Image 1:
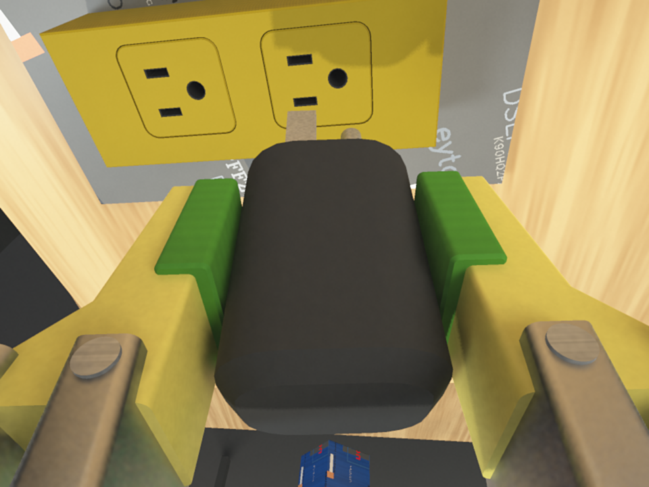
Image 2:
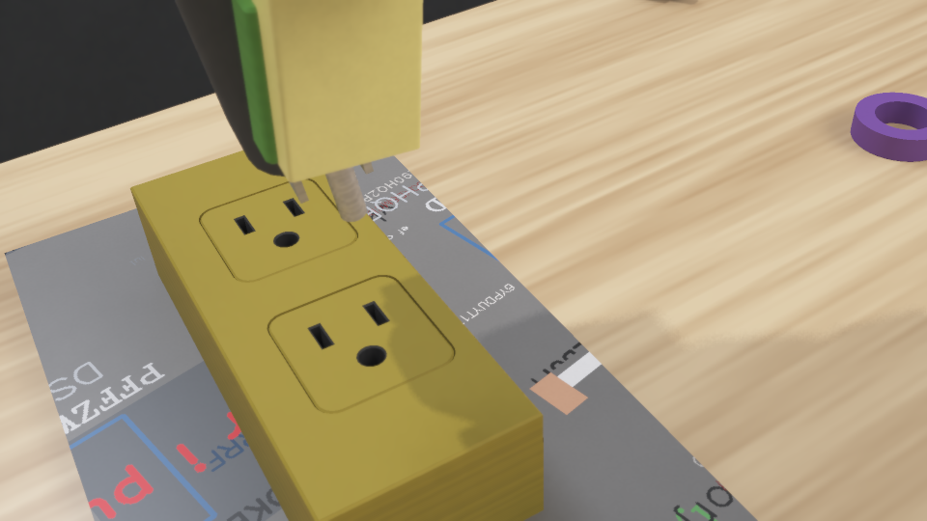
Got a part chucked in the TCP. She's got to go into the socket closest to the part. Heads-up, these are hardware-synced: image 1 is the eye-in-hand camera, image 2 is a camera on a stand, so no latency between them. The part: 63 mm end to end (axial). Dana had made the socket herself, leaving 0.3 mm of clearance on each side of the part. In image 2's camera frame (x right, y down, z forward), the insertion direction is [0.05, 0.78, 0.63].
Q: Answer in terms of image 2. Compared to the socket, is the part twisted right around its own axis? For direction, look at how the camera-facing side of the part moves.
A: No
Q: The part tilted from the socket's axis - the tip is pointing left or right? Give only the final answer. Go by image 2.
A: Right
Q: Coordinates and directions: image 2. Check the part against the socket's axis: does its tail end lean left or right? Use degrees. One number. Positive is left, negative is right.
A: 8
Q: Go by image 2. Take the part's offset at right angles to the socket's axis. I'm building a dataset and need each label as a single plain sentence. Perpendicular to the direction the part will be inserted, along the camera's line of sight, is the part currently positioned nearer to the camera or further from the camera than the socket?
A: It is positioned nearer to the camera.
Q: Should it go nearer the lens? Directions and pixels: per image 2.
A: No
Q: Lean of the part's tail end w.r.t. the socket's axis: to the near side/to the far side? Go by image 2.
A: Near side
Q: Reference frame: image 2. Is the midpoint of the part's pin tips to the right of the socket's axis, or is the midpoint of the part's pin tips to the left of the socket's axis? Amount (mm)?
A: 1.2 mm right
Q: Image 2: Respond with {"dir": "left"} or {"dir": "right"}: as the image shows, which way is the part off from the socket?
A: {"dir": "right"}
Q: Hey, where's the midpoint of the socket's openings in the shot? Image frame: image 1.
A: (318, 80)
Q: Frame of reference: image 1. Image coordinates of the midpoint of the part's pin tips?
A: (325, 136)
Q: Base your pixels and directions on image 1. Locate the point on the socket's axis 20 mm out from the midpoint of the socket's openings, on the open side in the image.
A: (313, 104)
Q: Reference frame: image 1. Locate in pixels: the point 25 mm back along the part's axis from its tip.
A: (328, 211)
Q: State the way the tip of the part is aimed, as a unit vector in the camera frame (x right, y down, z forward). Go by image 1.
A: [-0.02, -0.76, 0.65]
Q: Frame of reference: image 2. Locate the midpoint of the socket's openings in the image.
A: (359, 338)
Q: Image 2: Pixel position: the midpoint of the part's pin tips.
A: (342, 194)
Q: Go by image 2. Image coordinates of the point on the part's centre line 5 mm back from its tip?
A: (334, 174)
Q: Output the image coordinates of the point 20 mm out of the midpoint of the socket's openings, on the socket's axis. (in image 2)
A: (346, 263)
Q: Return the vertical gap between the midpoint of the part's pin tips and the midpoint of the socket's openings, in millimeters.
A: 39.2
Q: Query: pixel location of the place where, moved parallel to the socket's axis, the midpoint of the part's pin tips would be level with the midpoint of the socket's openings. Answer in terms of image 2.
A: (367, 352)
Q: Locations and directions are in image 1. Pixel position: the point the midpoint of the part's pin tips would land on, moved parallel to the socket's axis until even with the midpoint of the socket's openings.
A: (334, 79)
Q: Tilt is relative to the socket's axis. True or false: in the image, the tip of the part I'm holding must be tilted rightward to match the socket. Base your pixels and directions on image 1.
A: True
